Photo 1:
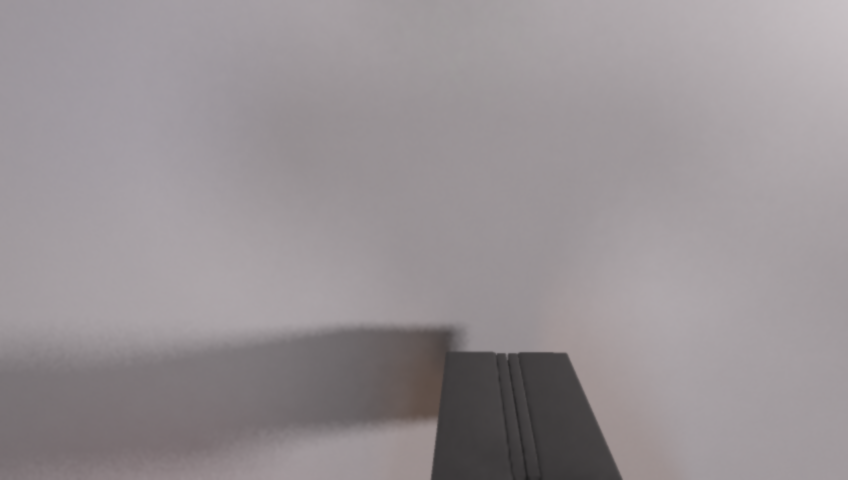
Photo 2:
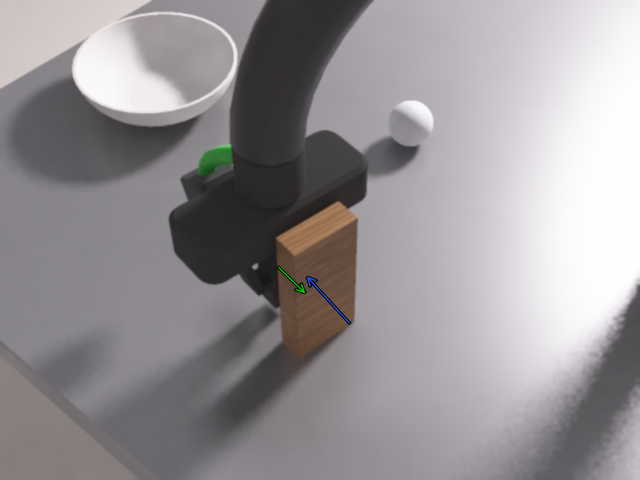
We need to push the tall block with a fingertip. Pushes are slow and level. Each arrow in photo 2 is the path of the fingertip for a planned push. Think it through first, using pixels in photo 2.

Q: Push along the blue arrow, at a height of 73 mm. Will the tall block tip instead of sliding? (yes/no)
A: Center of mass: (317, 282)
Path: (349, 323) to (307, 277)
The push is 73 mm up, and the edge of the base is 13 mm past the center of mass.
Tipping takes table friction over about 0.2, and most tables have more.
Answer: yes
